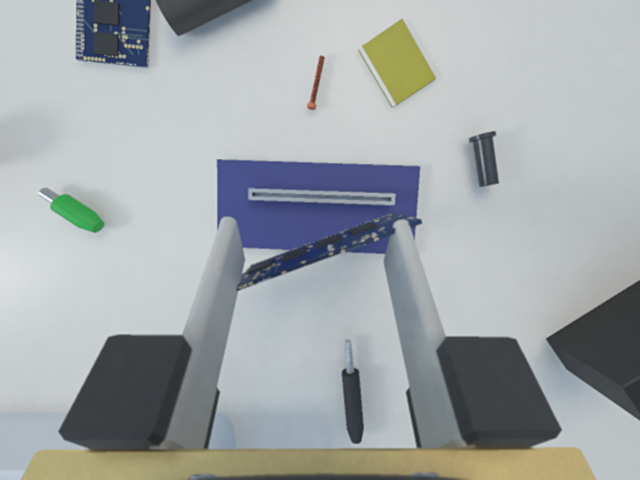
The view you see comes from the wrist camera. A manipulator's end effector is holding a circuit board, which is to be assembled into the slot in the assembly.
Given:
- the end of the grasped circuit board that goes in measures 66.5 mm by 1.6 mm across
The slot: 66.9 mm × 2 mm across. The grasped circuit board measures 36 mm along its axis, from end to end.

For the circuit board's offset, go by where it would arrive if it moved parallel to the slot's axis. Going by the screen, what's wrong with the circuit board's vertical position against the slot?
It's low
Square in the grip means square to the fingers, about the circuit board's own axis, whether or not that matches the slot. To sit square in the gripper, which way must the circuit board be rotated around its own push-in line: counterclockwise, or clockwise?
It must be rotated clockwise, by 21 degrees.
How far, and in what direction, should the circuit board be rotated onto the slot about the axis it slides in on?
22 degrees clockwise
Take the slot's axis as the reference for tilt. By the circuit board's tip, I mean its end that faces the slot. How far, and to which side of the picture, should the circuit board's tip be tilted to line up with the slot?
3° to the right
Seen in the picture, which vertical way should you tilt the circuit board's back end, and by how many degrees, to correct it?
Up, 2°
